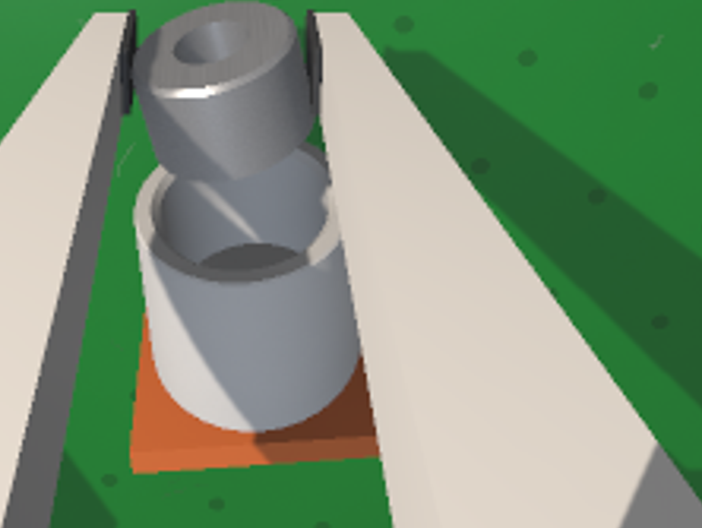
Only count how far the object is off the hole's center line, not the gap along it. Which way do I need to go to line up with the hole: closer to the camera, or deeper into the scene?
Closer to the camera.
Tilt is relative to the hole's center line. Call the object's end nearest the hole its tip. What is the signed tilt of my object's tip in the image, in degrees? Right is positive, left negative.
9°
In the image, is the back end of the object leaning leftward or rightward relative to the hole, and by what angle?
Leftward, 9°
